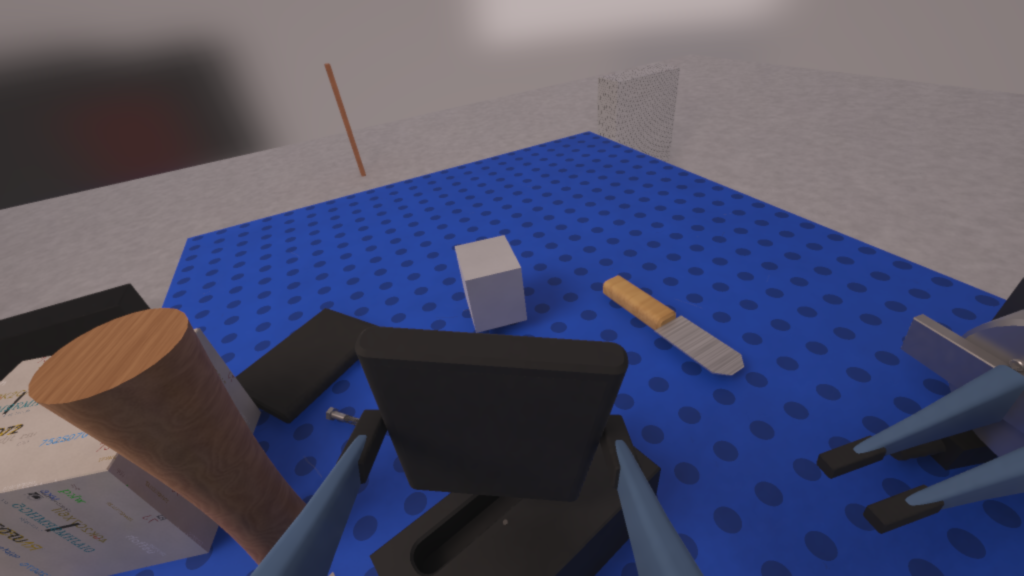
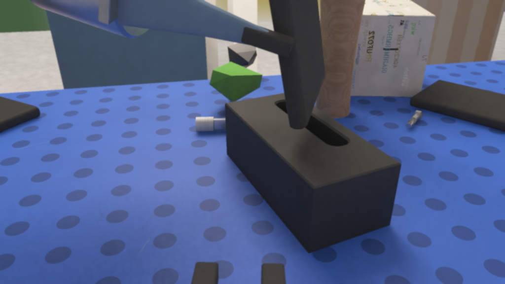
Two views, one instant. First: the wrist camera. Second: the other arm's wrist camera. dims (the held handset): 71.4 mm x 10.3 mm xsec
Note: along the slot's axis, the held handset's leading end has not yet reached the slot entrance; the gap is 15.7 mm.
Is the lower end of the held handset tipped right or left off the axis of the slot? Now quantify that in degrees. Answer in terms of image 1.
Left, 5 degrees

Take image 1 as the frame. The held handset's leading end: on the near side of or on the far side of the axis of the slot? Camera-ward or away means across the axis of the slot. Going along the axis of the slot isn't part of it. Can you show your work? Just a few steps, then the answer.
Image 1: lower end at [493, 484], slot at [490, 503]
Image 2: lower end at [309, 99], slot at [308, 120]
Let g be the gap along the axis, d the offset away from image 1's camera, and s the offset to the right in image 1
s ≈ 3.6 mm
In image 1 it looks 6.3 mm out along the axis: 0.47 g + 0.88 d - 0.02 s = 6.3
In image 2 it looks 12.7 mm out along the axis: 0.91 g + 0.08 d - 0.41 s = 12.7
Solving: g = 15.7 mm, d = -1.1 mm
So: Near side

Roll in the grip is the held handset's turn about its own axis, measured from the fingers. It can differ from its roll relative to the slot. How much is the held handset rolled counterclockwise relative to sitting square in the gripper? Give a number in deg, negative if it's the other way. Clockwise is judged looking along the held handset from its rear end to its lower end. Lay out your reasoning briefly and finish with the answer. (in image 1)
Across its lower end, its midline runs from [413, 477] to [575, 490]
Square in the fingers, that would run from [412, 482] to [574, 485]
So it's rolled about 3° clockwise
So: -3

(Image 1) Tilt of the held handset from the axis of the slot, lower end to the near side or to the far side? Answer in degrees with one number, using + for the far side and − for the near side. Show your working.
Lower end at [493, 484]
50 mm back along its center line: [492, 428]
If it were straight, that would be at [474, 409]
The difference has a component of 22.3 px to the near side
At about 2.38 px/mm, that's 22.3 / 2.38 = 9.4 mm
Its rear end leans asin(9.4 / 50) = 11° that way, so its lower end points to the far side
So: 11

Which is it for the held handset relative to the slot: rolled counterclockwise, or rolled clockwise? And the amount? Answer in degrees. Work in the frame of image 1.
Clockwise, 43 degrees

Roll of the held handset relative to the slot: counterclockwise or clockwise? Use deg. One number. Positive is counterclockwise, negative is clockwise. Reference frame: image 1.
-43

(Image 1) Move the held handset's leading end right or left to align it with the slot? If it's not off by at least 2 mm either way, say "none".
Left
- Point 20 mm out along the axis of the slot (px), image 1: [483, 478]
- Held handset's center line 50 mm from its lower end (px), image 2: [299, 22]
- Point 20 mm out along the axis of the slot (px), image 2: [310, 91]
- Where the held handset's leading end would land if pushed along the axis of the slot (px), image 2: [307, 122]
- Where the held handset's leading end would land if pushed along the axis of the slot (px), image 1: [498, 502]
